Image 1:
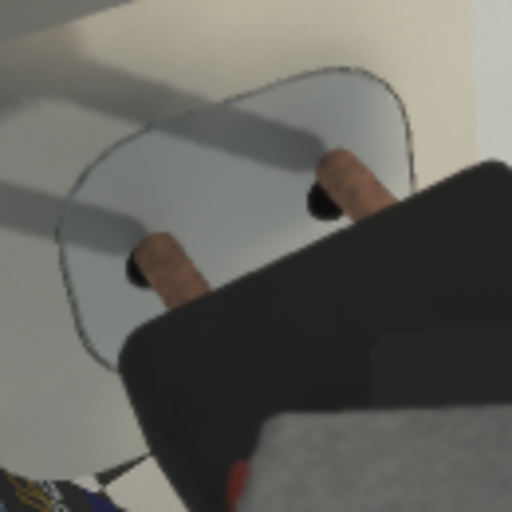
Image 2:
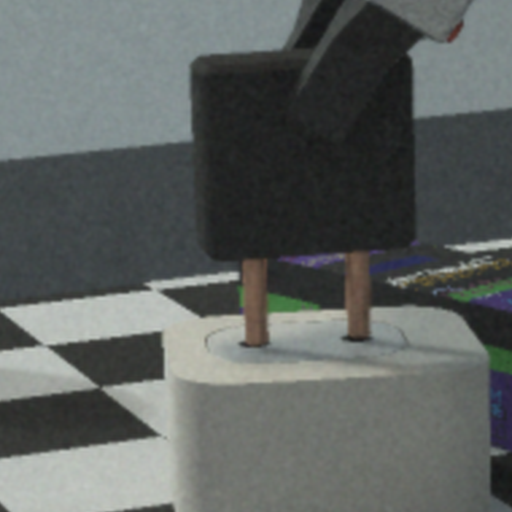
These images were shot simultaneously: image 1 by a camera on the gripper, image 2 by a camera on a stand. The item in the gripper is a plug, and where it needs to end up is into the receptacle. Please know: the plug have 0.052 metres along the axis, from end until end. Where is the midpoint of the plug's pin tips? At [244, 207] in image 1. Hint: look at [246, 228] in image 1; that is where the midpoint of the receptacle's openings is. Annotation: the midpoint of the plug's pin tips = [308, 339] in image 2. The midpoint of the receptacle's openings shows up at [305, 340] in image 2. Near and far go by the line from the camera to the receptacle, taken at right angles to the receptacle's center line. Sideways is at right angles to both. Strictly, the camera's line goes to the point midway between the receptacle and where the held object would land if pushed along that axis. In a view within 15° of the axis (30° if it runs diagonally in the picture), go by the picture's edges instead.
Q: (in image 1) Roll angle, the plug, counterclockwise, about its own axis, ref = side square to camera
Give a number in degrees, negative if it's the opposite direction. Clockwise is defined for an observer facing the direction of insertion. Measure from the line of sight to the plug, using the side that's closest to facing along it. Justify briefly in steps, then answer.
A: Across its leading end, its midline runs from [133, 258] to [352, 157]
Square to the camera, that would run from [149, 285] to [339, 128]
So it's rolled about 19° clockwise
Answer: -19
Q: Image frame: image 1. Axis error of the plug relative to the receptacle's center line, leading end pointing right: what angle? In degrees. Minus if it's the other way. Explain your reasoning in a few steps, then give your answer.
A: Leading end at [244, 207]
20 mm back along its center line: [342, 324]
If it were straight, that would be at [342, 324]
The difference has a component of 0.0 px right
At about 11.71 px/mm, that's 0.0 / 11.71 = 0.0 mm
Its back end leans asin(0.0 / 20) = 0° that way
Answer: 0
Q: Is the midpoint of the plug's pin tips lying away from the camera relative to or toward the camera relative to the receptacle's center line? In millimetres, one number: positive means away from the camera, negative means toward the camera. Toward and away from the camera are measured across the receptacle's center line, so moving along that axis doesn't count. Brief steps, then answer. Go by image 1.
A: Image 1: leading end at [244, 207], receptacle at [246, 228]
Image 2: leading end at [308, 339], receptacle at [305, 340]
Let g be the gap along the axis, d the offset away from image 1's camera, and s the offset to the right in image 1
s ≈ 1.2 mm
In image 1 it looks -1.7 mm out along the axis: 0.65 g + 0.76 d = -1.7
In image 2 it looks 0.2 mm out along the axis: 0.97 g + 0.22 d - 0.12 s = 0.2
Solving: g = 1.1 mm, d = -3.2 mm
Answer: -3.2
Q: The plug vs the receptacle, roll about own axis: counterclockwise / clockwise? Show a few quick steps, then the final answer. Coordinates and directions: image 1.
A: Across its leading end, its midline runs from [133, 258] to [352, 157]
Matched to the receptacle, that would run from [131, 249] to [353, 166]
So it's rolled about 5° counterclockwise
Answer: Counterclockwise
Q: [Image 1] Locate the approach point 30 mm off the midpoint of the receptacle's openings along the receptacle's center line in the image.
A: [399, 412]
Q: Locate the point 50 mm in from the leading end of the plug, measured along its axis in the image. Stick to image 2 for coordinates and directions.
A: [300, 67]
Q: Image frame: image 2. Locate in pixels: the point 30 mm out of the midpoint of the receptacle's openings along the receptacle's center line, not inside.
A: [301, 180]
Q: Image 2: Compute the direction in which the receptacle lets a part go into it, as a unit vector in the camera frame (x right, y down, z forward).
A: [0.05, 0.97, 0.23]
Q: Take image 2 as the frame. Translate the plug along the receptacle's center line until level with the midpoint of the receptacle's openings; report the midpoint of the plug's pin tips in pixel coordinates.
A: [308, 345]
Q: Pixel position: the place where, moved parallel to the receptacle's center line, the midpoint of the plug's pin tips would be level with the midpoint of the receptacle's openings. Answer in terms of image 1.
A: [240, 201]
